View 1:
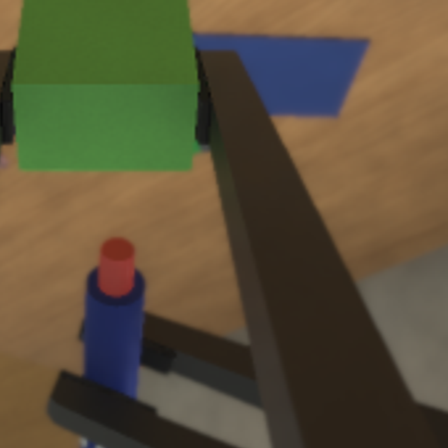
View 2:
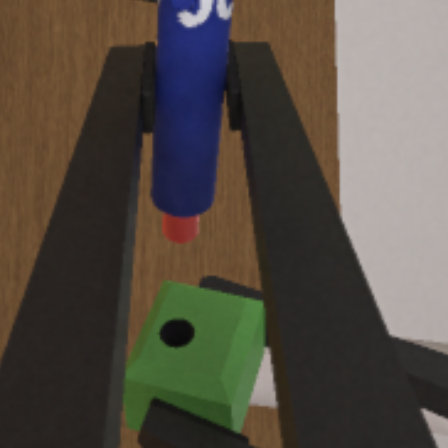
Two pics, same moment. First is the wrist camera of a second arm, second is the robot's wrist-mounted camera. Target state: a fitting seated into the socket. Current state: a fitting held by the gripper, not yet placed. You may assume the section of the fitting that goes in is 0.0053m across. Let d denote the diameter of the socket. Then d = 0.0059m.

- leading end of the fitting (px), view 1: [117, 248]
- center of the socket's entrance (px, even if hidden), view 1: [118, 121]
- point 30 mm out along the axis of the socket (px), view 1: [116, 268]
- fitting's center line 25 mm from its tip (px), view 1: [111, 361]
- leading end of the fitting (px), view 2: [180, 231]
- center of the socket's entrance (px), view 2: [177, 332]
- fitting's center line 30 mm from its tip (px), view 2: [191, 62]
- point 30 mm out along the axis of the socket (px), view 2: [166, 195]
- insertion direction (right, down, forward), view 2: [0.04, 0.84, 0.54]
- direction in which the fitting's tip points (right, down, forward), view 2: [-0.06, 0.84, 0.54]
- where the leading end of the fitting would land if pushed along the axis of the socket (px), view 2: [187, 335]
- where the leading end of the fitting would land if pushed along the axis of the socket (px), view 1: [119, 130]

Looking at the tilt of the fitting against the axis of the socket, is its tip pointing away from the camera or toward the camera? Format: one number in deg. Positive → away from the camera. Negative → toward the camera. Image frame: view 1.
+5

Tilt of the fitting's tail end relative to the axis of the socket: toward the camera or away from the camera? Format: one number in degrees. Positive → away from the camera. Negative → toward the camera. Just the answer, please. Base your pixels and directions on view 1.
-5

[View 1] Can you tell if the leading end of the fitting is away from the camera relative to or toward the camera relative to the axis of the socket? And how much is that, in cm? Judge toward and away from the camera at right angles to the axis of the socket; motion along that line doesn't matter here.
toward, 0.2 cm

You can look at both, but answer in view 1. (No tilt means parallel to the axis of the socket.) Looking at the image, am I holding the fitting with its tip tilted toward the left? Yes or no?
No

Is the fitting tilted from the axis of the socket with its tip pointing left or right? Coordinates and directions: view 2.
left

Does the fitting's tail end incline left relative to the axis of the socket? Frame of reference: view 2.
no
